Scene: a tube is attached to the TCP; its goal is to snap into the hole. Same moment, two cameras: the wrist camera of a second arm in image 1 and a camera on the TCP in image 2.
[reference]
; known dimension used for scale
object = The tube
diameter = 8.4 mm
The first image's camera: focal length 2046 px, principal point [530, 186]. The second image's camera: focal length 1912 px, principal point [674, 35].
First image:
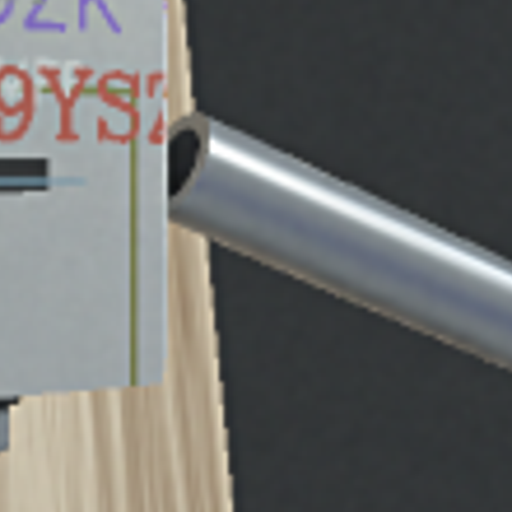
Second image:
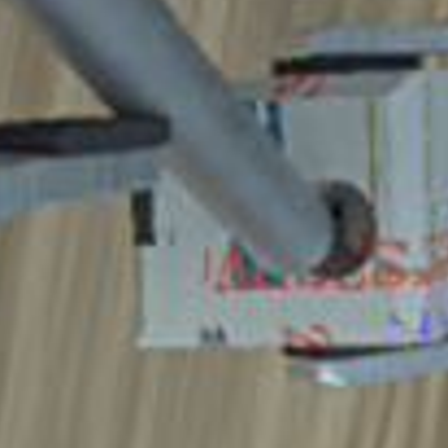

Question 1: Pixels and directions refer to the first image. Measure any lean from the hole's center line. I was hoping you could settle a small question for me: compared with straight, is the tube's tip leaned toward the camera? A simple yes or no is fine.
No
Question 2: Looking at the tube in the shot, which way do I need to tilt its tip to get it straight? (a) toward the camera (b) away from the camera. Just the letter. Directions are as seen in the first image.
a
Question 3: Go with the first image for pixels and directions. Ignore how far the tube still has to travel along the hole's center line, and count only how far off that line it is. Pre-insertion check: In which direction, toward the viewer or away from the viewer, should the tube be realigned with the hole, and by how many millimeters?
Toward the viewer, 1.4 mm
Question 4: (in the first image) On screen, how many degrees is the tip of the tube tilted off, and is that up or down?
21.5°, up
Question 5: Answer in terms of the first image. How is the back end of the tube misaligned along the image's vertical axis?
Tilted down
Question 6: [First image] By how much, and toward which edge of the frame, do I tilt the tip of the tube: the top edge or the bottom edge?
21.5° toward the bottom edge
